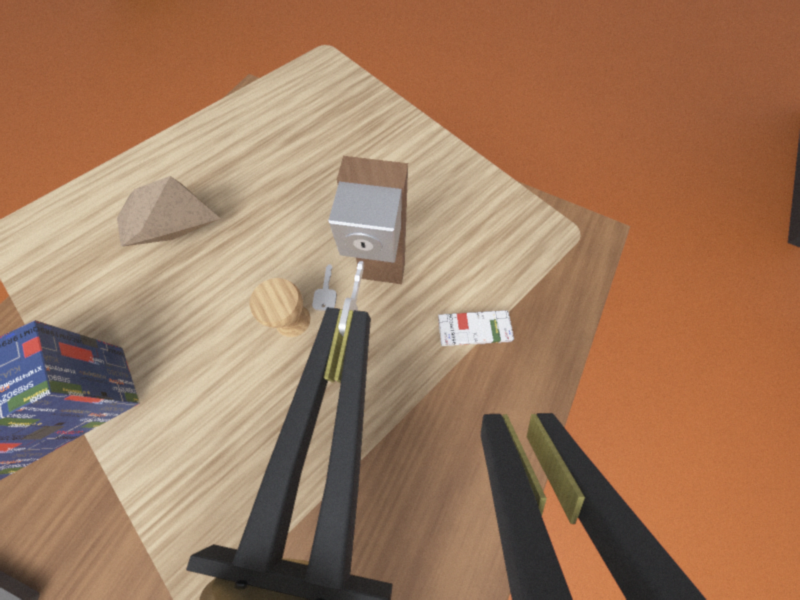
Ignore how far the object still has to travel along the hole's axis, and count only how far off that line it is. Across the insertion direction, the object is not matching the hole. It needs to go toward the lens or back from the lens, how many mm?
Toward the lens, 5.4 mm.

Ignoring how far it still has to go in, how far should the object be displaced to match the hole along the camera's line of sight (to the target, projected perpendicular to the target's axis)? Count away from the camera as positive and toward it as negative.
-5.4 mm

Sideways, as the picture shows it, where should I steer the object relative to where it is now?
Further left

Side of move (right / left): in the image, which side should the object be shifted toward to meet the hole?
Left

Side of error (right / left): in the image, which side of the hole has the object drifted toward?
Right
